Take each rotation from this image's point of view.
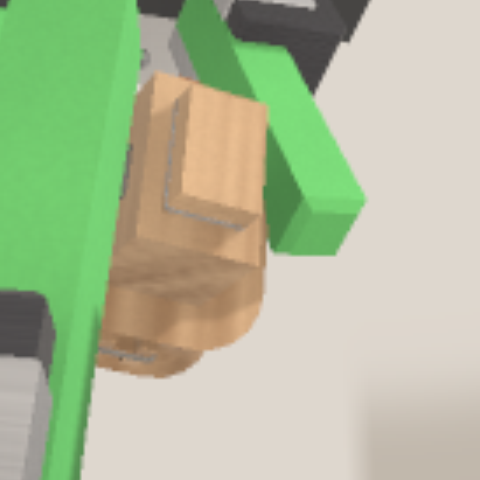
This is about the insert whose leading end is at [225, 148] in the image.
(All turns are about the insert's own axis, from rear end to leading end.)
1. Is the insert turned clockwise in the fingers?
Yes

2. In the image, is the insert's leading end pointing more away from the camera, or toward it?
Toward

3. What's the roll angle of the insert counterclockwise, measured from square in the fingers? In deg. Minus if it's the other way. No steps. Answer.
-11.7
